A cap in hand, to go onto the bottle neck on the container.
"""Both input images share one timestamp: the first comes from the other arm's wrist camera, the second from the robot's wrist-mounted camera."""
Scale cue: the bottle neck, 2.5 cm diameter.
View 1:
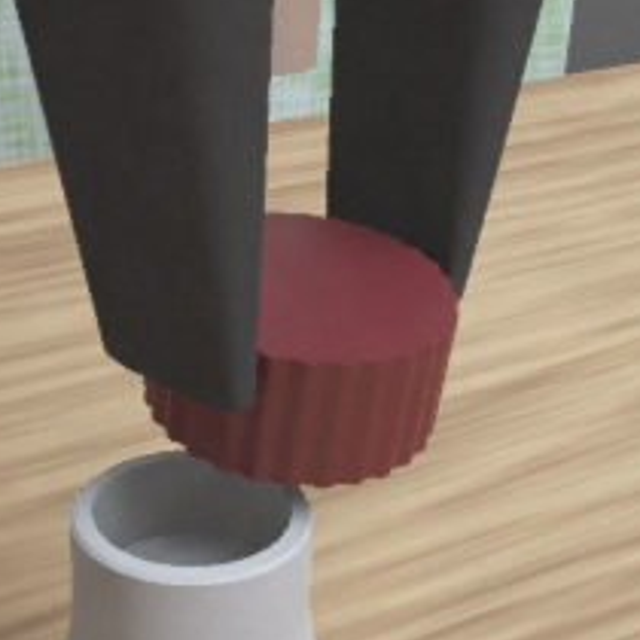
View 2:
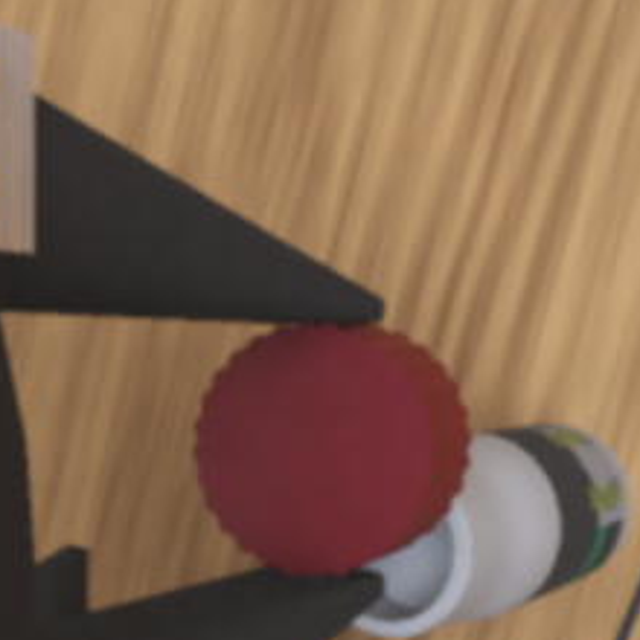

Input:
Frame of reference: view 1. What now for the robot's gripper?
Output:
Tilt the cap's tail end 5° left and 5° farther from the camera, pivoting on its leading end. Shift the cap 10 mm left and 12 mm closer to the camera. Then slide it straight on.
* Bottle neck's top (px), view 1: (192, 509)
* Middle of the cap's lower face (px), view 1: (289, 398)
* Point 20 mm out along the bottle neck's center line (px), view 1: (194, 332)
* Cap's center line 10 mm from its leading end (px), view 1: (301, 318)
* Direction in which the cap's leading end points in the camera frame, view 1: [-0.11, 0.84, 0.53]
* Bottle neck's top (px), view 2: (387, 548)
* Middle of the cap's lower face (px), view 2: (359, 440)
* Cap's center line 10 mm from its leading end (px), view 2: (326, 446)
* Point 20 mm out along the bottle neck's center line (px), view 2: (306, 570)
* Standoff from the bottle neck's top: 7 mm
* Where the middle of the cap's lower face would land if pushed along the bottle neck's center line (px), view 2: (385, 437)
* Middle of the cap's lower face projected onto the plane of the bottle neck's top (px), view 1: (286, 452)
